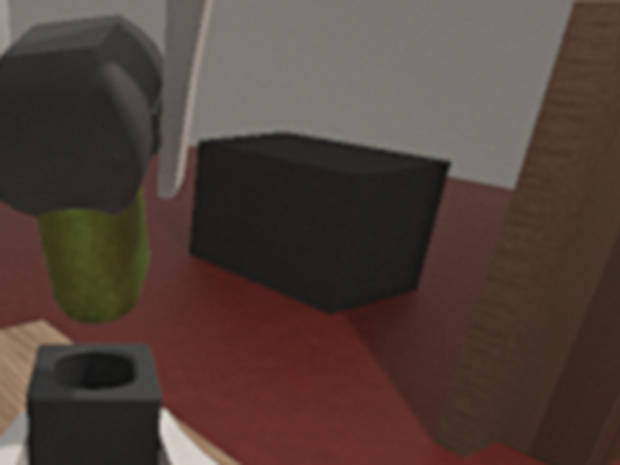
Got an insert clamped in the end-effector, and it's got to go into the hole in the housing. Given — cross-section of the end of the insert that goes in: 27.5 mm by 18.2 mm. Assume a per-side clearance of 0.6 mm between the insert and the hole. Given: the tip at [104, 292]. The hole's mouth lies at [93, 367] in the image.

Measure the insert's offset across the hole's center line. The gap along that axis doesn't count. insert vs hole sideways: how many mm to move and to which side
2.4 mm, left
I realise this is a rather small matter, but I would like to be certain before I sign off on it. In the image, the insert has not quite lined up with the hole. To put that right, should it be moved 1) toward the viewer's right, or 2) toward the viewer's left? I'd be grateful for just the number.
2
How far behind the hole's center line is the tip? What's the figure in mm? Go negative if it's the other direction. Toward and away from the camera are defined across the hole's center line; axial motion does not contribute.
-10.1
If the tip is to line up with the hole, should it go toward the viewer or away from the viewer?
away
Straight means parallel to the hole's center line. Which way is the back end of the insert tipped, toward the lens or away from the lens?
Toward the lens
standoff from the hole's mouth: 20.2 mm
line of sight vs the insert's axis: 59°
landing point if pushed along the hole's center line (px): [104, 382]
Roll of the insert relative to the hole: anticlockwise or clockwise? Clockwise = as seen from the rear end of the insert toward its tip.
clockwise
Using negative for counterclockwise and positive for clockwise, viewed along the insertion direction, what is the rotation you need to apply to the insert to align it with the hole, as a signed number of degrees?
-14°
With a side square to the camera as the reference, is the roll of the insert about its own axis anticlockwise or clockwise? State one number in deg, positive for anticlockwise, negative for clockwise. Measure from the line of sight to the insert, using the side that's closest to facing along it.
-17
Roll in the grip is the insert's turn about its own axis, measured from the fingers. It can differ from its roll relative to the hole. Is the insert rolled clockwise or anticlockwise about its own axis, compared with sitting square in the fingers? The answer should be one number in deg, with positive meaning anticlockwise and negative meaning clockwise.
2
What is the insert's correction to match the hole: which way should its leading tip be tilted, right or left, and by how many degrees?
Left, 8 degrees
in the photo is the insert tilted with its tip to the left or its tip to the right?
right
